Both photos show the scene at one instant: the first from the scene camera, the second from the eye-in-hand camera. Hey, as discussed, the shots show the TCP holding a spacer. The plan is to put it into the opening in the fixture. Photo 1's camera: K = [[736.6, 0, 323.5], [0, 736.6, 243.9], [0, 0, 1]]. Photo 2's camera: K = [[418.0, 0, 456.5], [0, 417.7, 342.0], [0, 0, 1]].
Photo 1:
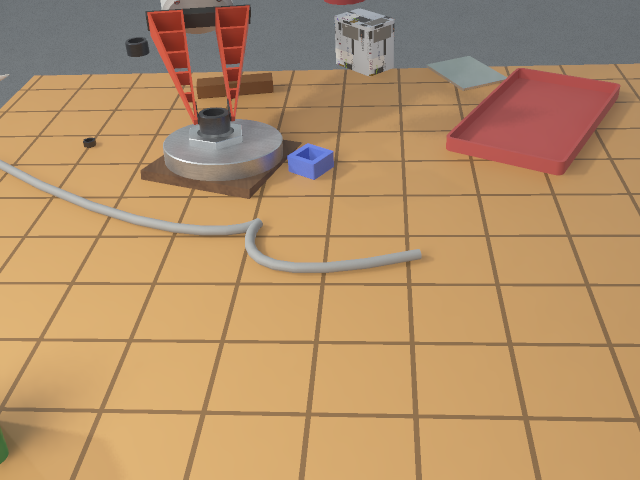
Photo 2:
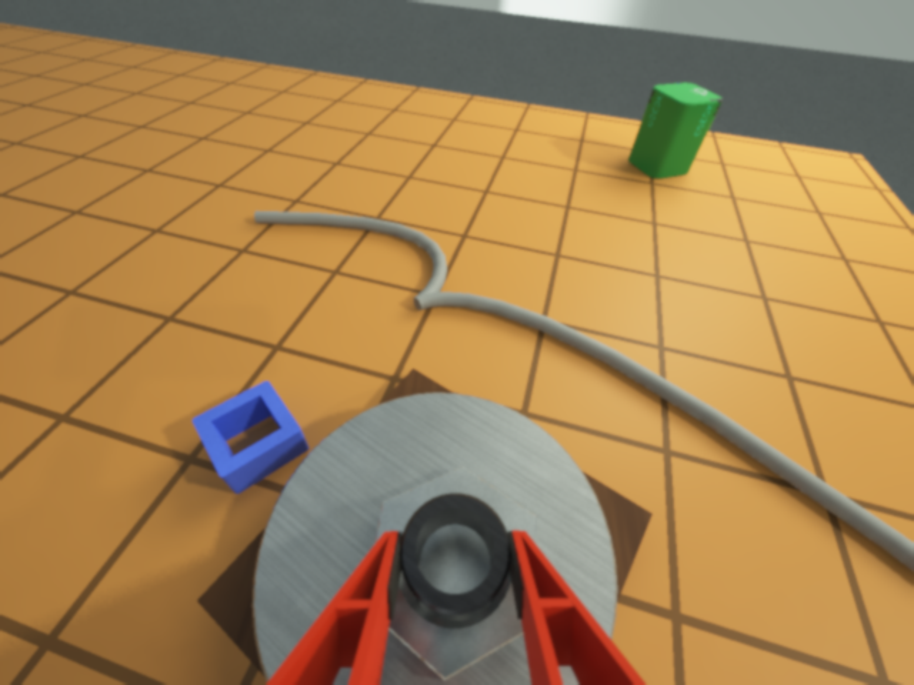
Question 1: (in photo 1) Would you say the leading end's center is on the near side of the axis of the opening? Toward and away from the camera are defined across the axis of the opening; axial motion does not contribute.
No
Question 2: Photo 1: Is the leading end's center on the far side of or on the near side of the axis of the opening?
Far side
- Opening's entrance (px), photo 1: [215, 131]
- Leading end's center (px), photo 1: [215, 129]
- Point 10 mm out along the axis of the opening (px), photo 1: [214, 119]
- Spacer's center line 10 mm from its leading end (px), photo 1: [214, 117]
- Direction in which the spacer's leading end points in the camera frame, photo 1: [0.02, 0.86, 0.50]
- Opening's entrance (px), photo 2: [454, 557]
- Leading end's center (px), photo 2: [455, 561]
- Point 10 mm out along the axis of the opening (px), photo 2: [454, 548]
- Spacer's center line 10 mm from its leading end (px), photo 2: [455, 552]
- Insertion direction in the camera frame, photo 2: [0.00, 0.62, 0.79]
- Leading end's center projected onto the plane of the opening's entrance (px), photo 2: [455, 562]
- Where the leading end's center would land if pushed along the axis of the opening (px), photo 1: [215, 131]
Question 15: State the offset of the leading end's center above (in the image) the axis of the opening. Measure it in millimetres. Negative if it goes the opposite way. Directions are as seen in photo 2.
-1
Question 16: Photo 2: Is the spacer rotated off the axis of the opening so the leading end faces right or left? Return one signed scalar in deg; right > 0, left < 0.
0
